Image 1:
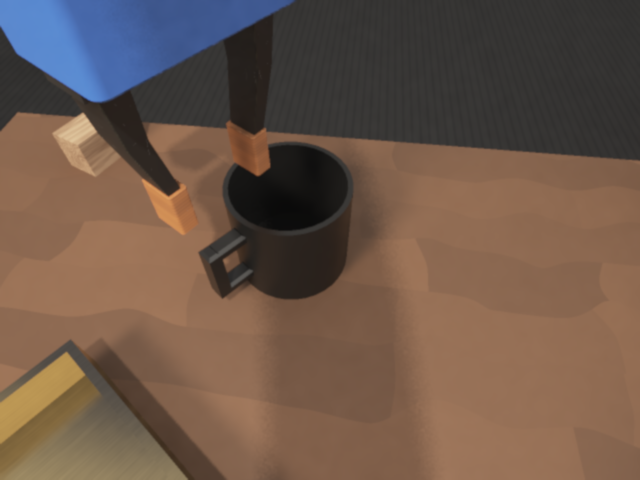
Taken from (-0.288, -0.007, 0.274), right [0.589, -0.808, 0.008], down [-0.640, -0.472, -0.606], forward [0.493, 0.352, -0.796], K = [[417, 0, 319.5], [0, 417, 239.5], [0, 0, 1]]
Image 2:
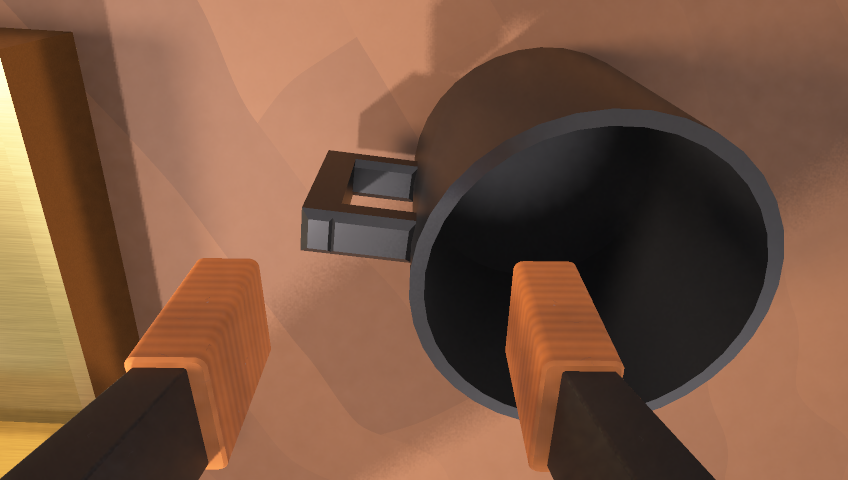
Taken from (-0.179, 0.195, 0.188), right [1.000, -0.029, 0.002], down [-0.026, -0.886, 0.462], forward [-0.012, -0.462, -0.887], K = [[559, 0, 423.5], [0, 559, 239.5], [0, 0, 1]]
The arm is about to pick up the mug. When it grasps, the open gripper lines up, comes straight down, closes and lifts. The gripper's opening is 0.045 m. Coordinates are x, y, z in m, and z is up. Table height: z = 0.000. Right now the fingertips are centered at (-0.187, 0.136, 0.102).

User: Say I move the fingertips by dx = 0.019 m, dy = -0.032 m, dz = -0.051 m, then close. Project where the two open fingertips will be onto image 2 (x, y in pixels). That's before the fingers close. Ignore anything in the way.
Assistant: (390, 297) and (544, 299)

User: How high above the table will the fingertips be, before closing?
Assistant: 0.051 m

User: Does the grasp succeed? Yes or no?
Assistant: Yes
